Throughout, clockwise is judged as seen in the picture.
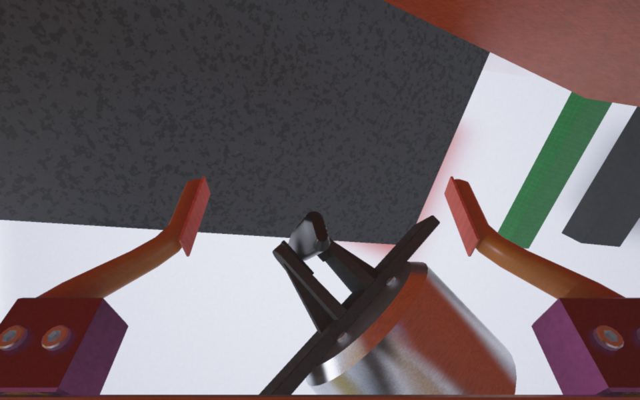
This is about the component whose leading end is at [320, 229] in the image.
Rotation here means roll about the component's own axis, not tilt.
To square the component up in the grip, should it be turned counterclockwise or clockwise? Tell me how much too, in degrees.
Counterclockwise, 26.2 deg
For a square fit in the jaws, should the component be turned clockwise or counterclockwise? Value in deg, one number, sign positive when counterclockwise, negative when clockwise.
26.2
